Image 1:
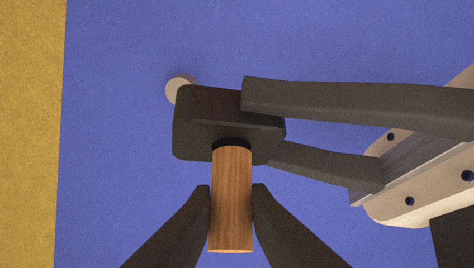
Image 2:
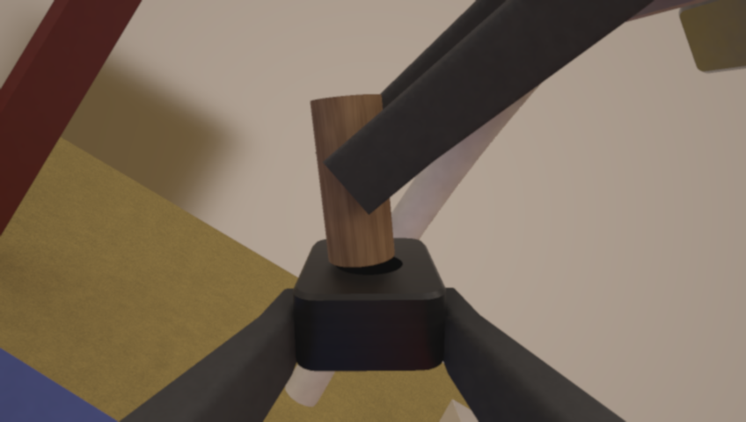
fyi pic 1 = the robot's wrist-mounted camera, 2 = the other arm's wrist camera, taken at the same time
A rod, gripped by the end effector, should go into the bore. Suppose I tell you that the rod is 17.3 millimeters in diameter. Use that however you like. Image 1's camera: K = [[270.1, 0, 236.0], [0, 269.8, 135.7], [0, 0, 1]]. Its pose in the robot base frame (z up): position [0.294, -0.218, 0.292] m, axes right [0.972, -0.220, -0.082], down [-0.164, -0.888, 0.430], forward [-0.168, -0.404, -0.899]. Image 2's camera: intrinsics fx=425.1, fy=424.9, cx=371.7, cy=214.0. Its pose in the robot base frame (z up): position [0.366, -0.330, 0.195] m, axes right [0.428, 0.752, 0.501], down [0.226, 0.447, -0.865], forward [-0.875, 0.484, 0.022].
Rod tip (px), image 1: (232, 154)
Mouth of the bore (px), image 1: (231, 147)
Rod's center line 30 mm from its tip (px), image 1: (230, 224)
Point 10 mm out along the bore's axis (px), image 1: (231, 167)
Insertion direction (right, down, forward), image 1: [-0.02, -0.85, 0.53]
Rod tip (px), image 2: (361, 255)
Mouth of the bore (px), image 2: (369, 263)
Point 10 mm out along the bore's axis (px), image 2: (369, 226)
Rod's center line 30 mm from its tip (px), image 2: (349, 139)
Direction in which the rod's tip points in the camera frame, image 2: [0.09, 0.97, 0.21]
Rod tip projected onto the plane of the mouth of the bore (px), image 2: (361, 264)
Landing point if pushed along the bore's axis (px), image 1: (232, 149)
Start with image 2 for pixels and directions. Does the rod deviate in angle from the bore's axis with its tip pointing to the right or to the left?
Right
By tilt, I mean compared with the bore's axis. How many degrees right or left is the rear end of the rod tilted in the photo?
5° left.
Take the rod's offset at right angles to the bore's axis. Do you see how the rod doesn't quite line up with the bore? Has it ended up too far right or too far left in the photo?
It's ended up too far left.
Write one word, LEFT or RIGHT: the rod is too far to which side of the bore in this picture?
LEFT
